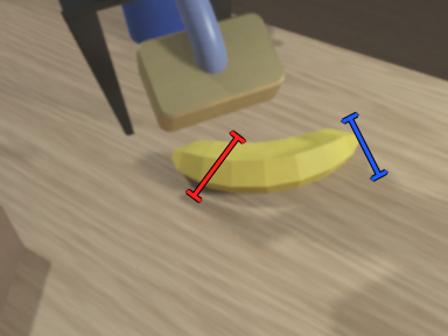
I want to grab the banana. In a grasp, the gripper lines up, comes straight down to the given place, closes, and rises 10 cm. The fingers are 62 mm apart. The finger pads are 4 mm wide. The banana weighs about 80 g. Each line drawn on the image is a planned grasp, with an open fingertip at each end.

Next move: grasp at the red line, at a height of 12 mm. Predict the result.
It's held firmly, and lifts cleanly.
